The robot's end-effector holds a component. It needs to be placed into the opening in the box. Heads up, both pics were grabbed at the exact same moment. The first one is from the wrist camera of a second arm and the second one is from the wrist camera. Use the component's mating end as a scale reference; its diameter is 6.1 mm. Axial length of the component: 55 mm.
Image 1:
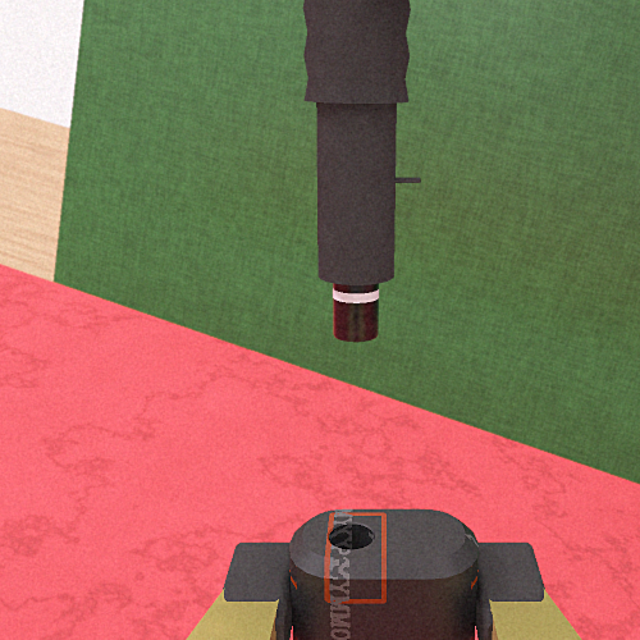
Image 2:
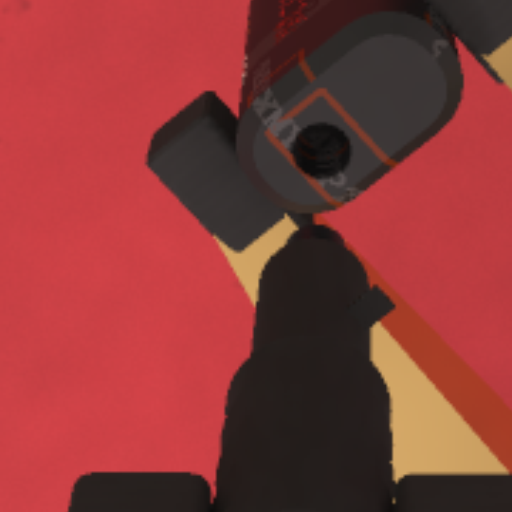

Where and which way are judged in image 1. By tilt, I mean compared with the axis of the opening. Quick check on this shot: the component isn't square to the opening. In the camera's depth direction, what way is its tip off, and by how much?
Toward the camera, 3°
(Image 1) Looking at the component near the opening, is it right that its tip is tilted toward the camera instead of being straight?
Yes
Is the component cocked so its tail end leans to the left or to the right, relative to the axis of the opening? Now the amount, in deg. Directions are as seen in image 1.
right, 1°
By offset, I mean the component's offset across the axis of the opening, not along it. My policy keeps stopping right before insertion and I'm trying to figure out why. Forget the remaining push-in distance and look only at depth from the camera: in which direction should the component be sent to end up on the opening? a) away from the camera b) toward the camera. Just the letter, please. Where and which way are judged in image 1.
b
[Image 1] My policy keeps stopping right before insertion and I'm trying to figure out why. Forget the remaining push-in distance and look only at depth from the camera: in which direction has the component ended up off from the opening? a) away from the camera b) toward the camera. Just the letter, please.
a
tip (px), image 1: [355, 335]
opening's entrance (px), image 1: [351, 535]
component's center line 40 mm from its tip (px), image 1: [356, 23]
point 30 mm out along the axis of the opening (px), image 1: [348, 338]
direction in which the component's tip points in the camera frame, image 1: [-0.01, 0.96, 0.26]
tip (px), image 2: [315, 252]
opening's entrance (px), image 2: [321, 151]
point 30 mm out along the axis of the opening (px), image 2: [323, 276]
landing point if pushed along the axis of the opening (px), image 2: [314, 132]
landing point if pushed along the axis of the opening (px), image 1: [358, 526]
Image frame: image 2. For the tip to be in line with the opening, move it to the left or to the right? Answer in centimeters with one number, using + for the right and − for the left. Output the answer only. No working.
0.1
